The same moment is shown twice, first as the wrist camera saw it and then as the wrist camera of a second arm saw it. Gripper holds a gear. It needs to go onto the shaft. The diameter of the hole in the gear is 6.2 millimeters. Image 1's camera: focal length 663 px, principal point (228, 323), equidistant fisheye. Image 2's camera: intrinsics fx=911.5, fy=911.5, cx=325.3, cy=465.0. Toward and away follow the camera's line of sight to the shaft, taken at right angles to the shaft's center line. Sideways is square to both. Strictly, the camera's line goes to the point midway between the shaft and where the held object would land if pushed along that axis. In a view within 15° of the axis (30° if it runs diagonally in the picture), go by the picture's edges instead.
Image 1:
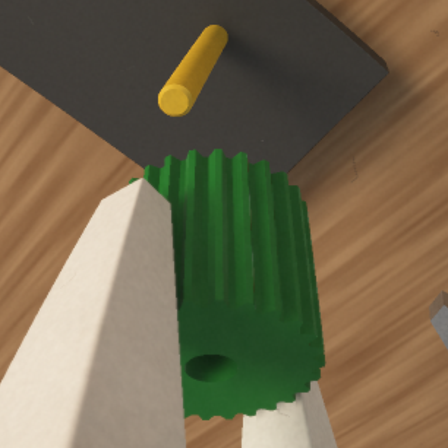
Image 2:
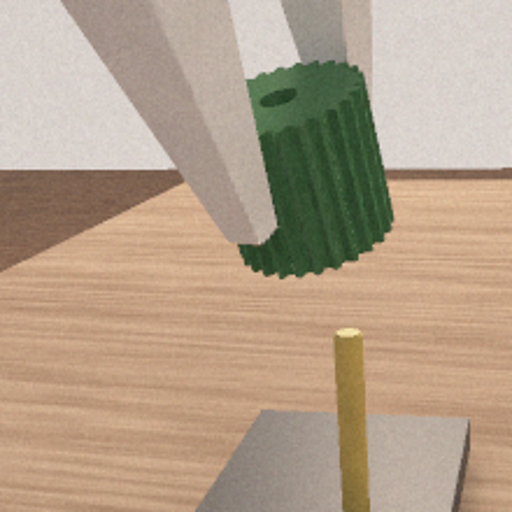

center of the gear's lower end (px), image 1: (211, 222)
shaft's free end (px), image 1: (174, 101)
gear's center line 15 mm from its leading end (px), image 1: (211, 310)
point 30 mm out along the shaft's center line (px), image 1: (125, 184)
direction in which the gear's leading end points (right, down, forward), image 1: [-0.01, -0.82, 0.58]
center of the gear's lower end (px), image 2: (317, 234)
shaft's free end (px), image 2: (347, 332)
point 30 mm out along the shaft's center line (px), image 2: (340, 169)
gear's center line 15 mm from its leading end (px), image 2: (293, 149)
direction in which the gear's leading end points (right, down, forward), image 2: [0.24, 0.71, 0.66]
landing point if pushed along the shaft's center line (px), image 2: (324, 357)
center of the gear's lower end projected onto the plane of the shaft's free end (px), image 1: (231, 157)
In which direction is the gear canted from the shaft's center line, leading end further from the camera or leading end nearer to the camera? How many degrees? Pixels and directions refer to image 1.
12 deg nearer
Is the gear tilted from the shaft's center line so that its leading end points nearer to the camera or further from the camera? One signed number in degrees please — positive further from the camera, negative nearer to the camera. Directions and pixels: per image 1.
-12
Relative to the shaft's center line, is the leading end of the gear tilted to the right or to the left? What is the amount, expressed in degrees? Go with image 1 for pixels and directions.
13 deg left
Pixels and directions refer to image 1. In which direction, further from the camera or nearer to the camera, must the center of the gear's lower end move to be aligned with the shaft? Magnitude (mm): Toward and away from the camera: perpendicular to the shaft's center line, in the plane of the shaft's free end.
5.1 mm nearer
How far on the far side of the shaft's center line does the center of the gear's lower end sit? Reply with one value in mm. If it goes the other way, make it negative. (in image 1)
5.1
